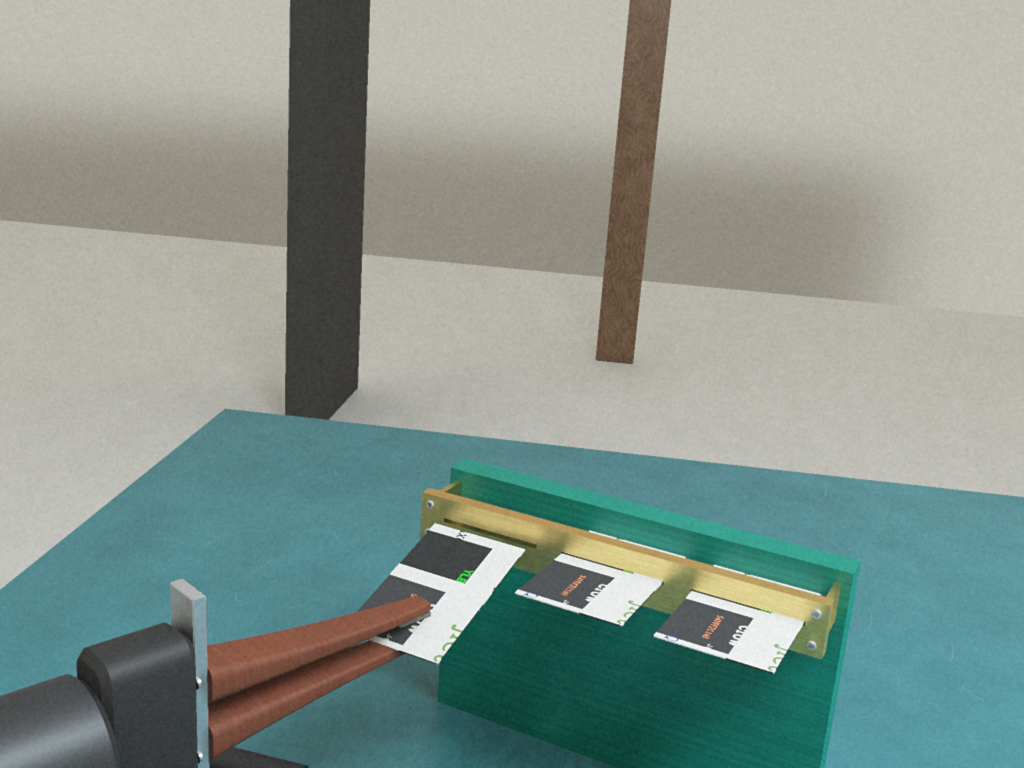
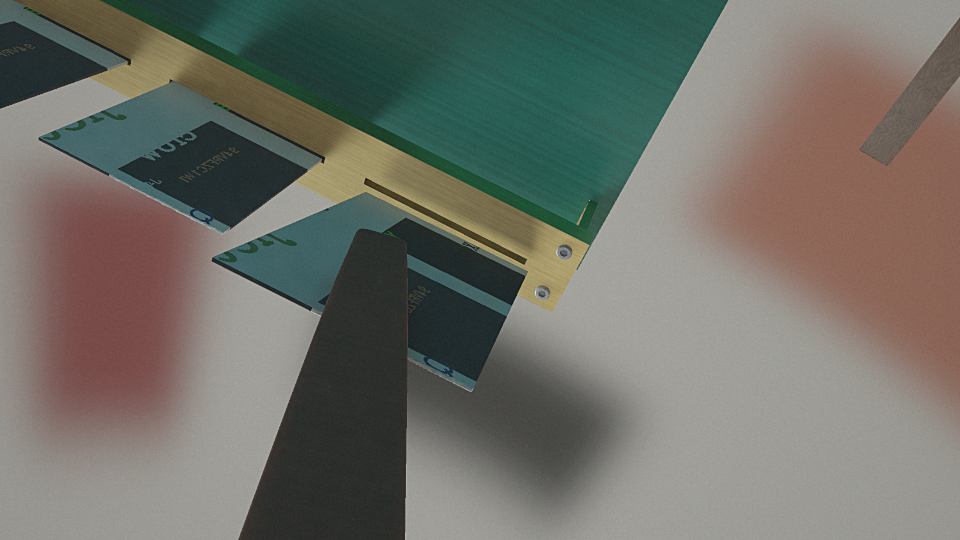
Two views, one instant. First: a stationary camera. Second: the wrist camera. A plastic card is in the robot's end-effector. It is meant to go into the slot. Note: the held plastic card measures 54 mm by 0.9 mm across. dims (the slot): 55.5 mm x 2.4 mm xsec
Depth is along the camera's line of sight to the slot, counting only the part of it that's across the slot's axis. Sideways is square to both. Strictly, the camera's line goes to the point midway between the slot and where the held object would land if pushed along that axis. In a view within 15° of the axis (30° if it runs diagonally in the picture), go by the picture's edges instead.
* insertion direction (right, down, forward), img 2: [0.30, -0.49, 0.82]
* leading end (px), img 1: (479, 536)
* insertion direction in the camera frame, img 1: [0.47, -0.23, 0.86]
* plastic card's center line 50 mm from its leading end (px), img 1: (428, 597)
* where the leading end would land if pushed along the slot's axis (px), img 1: (484, 532)
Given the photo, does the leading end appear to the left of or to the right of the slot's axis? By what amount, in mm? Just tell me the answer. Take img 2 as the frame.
right, 2.4 mm
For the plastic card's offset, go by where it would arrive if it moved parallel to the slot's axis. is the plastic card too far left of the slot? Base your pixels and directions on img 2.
no
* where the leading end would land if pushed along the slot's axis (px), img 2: (452, 223)
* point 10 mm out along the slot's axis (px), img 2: (432, 235)
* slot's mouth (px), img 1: (489, 533)
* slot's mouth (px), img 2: (444, 221)
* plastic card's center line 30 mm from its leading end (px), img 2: (419, 255)
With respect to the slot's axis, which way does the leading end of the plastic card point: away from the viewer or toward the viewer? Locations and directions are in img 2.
away
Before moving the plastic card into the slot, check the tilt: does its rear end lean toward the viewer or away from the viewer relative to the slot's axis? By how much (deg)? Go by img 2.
toward, 17°
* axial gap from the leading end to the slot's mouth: 6.0 mm
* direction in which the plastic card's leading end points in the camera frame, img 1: [0.47, -0.50, 0.73]
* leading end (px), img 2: (446, 232)
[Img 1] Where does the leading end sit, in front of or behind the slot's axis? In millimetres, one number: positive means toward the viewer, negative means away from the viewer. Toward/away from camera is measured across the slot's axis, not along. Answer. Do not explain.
-2.2
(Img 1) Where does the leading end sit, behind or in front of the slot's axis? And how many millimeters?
behind, 2.2 mm
